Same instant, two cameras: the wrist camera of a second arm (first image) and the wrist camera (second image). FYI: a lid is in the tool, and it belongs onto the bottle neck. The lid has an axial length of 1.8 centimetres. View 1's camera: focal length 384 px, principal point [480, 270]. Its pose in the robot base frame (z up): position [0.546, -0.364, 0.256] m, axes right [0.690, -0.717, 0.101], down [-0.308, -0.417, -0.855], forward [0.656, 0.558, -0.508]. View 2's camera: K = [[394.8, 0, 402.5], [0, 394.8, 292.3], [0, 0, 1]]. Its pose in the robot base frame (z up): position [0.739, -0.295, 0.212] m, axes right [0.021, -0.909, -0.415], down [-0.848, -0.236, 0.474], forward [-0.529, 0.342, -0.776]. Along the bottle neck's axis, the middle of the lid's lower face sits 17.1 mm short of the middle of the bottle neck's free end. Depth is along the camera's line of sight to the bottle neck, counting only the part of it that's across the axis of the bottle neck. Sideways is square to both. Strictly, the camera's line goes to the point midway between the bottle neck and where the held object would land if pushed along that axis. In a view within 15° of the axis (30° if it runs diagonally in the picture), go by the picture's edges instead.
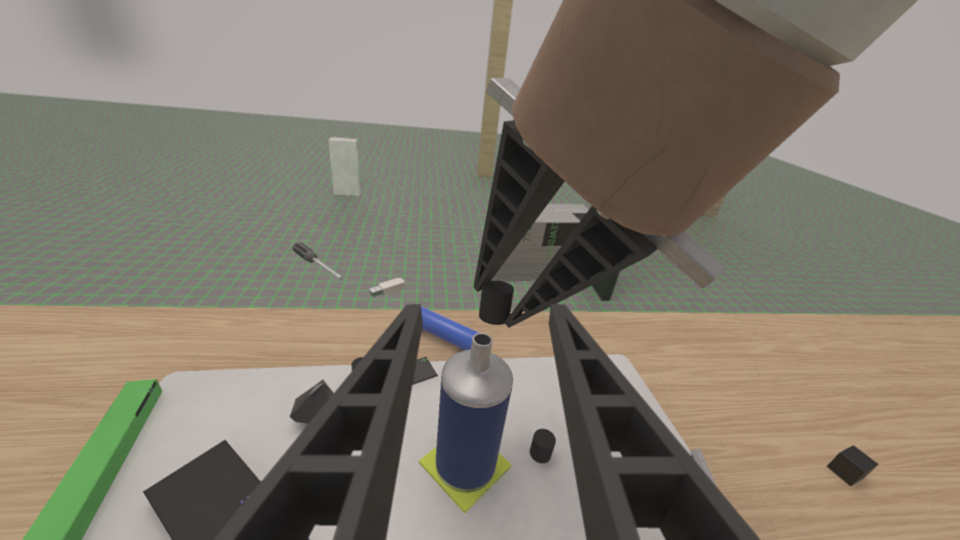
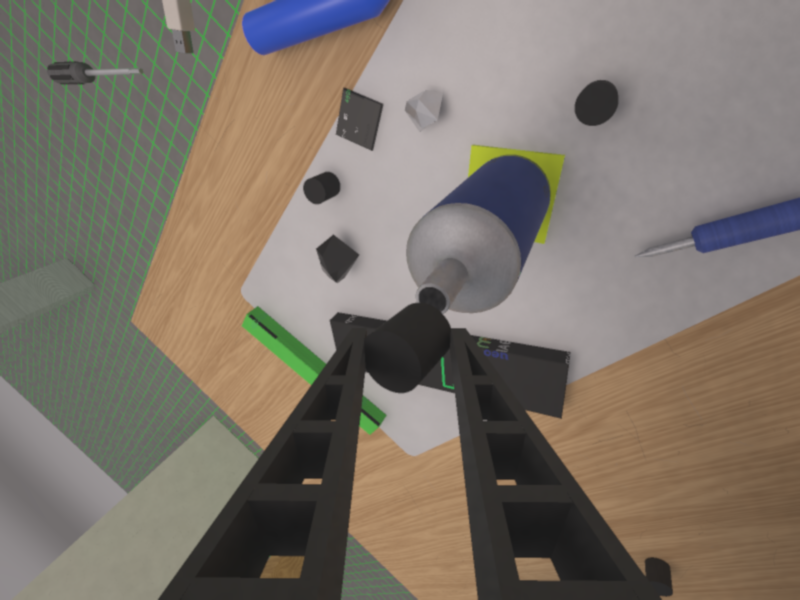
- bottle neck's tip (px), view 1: [482, 339]
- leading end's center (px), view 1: [494, 317]
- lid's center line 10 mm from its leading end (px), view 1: [496, 300]
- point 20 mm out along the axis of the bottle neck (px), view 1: [486, 310]
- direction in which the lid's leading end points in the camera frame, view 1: [-0.10, 0.92, 0.37]
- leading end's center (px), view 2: [425, 330]
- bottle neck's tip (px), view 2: [432, 300]
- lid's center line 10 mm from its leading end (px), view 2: [406, 347]
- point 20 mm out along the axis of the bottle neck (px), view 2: [405, 336]
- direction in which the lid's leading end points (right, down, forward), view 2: [0.50, -0.35, 0.79]
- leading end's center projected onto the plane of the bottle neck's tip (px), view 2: [446, 299]
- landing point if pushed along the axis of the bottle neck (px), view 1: [490, 342]

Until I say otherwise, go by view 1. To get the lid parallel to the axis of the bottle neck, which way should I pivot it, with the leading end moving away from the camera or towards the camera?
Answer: away

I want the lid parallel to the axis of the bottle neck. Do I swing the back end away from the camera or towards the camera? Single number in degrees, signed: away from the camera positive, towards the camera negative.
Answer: -9

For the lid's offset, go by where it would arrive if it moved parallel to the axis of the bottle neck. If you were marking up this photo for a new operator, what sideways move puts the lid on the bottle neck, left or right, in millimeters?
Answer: Left, 4 mm

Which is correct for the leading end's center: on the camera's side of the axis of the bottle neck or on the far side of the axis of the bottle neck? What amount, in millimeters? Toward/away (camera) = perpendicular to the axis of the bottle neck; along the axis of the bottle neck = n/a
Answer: 1 mm to the camera's side

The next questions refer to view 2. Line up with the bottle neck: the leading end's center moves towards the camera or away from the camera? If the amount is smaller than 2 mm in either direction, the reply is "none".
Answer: away

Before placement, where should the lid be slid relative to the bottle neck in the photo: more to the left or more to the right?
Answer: It should be slid more to the left.

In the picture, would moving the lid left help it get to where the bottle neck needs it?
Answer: Yes
